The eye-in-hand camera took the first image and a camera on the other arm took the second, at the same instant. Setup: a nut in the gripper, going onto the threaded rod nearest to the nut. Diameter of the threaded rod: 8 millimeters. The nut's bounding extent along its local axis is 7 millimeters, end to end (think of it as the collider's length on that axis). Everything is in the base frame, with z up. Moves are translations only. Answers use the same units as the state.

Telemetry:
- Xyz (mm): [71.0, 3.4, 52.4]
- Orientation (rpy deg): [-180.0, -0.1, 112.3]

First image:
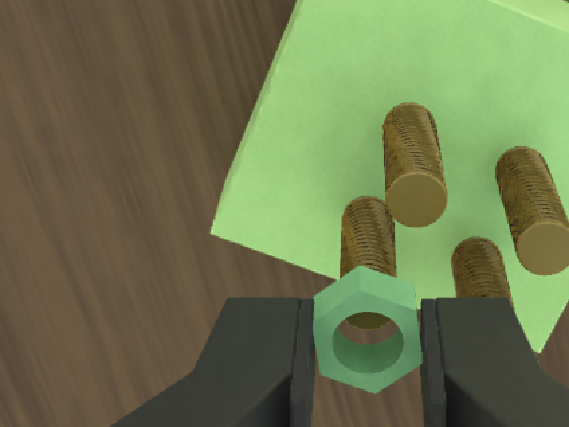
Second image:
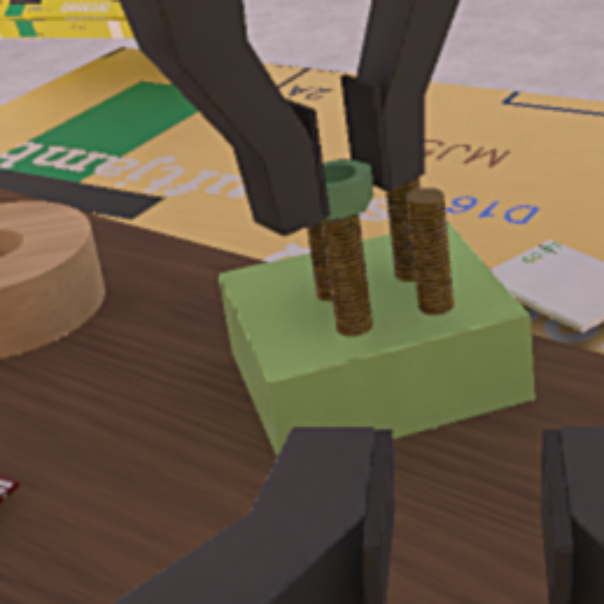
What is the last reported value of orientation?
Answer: [-180.0, -0.1, 112.3]
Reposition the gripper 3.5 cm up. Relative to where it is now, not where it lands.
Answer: [0.0, 0.0, 35.0]
